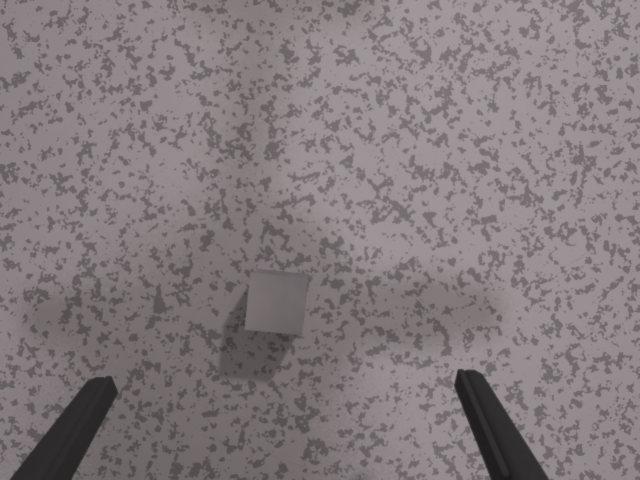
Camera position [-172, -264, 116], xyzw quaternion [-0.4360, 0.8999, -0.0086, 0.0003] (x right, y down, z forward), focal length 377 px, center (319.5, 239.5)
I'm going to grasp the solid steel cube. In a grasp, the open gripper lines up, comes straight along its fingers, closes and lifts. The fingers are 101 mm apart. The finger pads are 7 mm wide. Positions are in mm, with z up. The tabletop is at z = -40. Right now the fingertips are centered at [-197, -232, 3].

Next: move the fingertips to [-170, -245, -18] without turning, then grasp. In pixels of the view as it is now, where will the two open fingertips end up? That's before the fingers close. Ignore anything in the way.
[130, 277] and [414, 271]

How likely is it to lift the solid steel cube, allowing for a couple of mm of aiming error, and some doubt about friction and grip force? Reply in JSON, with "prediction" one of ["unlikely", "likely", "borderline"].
{"prediction": "unlikely"}
